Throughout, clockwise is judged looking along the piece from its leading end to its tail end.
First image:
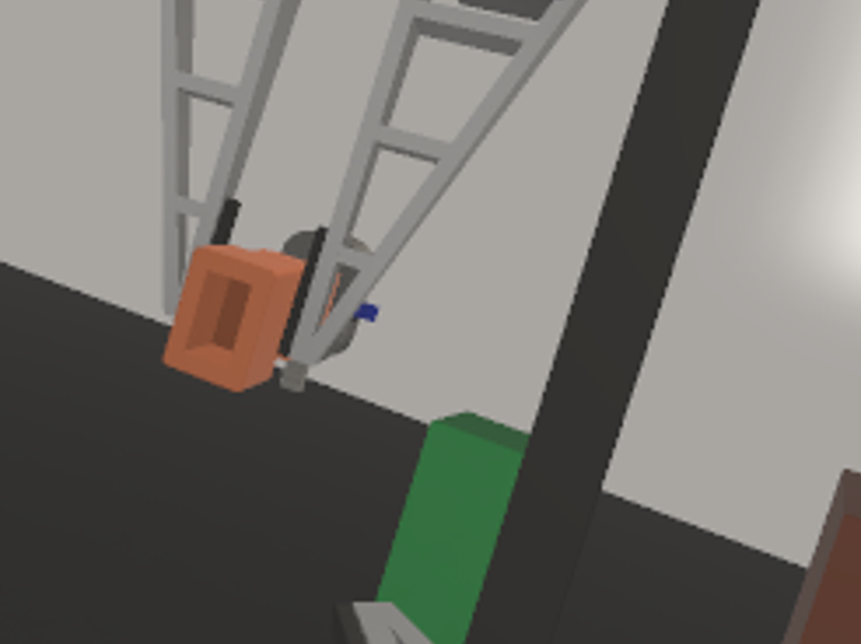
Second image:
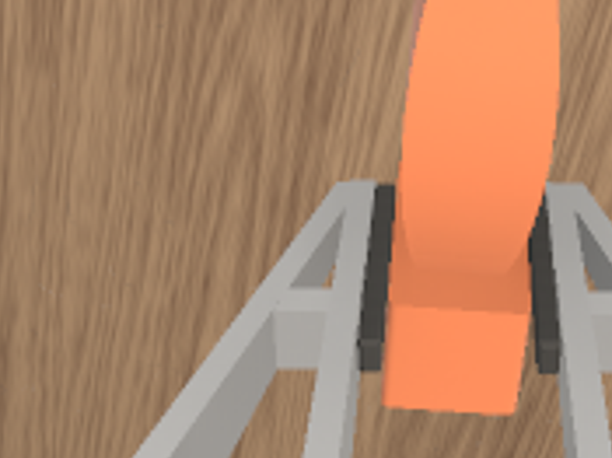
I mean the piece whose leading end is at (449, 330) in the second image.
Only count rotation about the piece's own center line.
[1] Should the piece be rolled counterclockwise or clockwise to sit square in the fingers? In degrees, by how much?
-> 0°
